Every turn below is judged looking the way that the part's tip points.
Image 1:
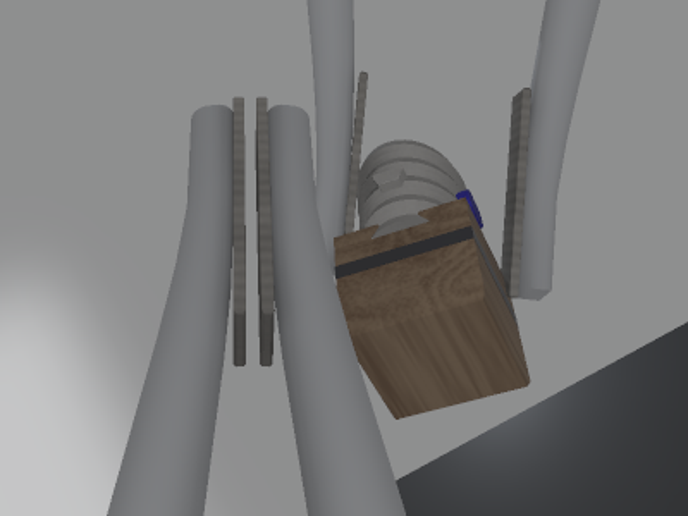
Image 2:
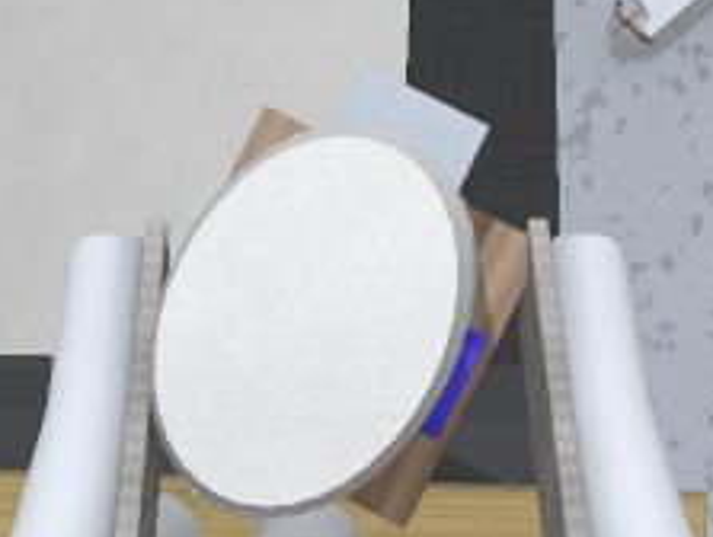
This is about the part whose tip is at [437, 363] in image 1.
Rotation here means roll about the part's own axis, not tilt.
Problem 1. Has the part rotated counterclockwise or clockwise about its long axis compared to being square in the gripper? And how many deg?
Clockwise, 27 degrees
